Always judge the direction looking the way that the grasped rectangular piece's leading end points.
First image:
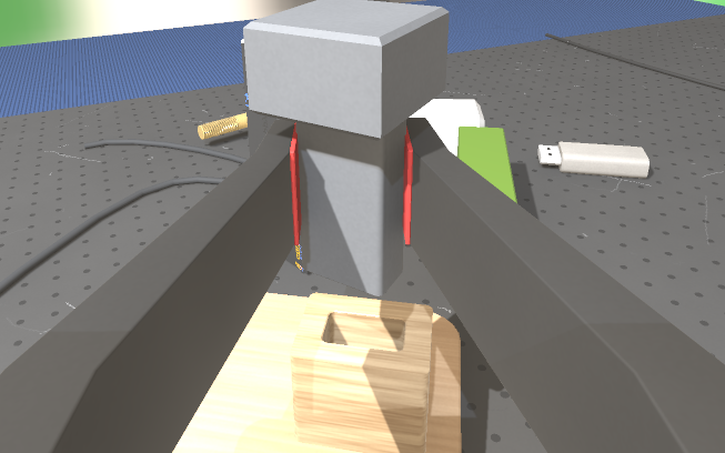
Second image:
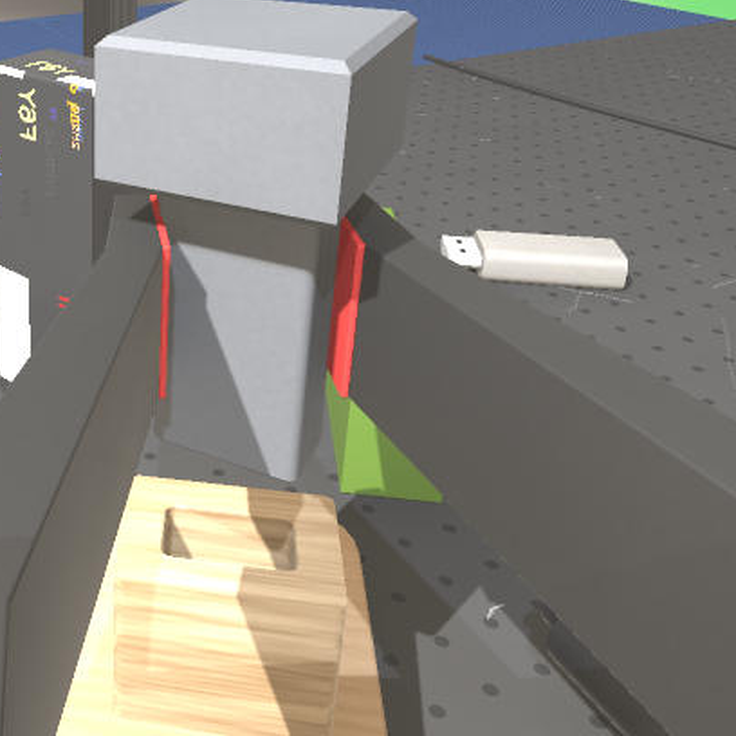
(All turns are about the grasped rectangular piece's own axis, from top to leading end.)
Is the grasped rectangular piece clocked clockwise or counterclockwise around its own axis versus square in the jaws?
clockwise
